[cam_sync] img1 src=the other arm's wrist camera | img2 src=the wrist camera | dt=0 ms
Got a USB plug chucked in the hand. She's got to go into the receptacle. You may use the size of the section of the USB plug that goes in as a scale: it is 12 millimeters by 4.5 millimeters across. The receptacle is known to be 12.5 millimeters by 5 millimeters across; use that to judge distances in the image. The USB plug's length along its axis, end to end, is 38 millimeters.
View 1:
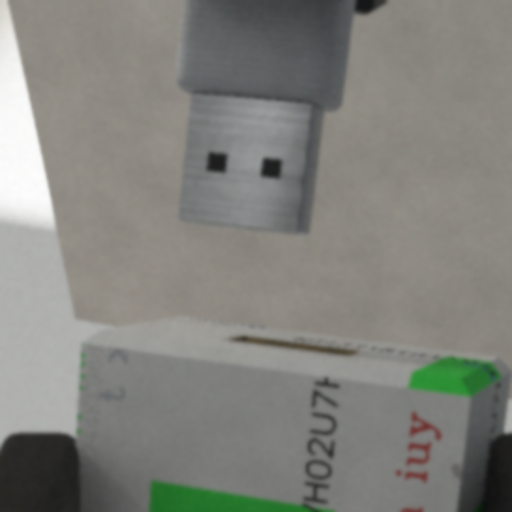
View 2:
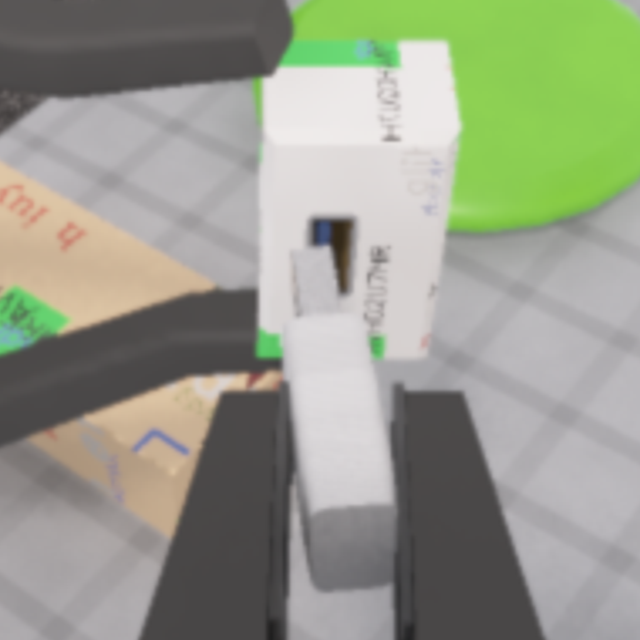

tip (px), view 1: (243, 229)
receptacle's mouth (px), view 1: (294, 346)
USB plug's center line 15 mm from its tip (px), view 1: (262, 67)
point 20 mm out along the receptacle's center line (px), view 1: (314, 135)
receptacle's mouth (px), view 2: (330, 256)
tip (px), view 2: (311, 284)
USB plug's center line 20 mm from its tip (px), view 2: (331, 413)
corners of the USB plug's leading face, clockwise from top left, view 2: (290, 248), (330, 244), (330, 319), (292, 323)
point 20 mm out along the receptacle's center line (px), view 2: (335, 374)
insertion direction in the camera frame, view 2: [0.03, -0.71, 0.70]
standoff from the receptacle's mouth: 11 mm
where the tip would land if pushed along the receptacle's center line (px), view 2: (309, 224)
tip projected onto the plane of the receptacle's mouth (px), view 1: (234, 341)
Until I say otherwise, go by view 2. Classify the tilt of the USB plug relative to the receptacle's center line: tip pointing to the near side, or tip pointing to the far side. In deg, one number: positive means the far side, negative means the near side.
-1
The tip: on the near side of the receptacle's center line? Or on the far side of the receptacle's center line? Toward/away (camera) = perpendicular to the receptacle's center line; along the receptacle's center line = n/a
near side
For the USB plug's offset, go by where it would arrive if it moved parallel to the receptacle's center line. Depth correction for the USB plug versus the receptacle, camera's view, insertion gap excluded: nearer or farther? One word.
farther
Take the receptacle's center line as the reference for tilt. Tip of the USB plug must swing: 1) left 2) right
2
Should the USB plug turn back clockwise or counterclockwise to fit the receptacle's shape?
clockwise
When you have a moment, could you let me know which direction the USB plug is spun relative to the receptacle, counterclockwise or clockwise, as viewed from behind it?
Counterclockwise
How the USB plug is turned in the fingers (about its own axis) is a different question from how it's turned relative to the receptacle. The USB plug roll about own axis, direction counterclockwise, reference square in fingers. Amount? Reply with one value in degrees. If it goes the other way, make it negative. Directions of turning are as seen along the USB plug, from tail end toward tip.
0
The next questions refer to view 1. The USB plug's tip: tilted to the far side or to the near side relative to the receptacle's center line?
near side
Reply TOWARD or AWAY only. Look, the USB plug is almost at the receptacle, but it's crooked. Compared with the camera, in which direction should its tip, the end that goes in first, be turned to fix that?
AWAY
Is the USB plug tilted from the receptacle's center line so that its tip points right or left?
left
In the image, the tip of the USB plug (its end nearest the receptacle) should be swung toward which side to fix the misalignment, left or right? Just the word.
right
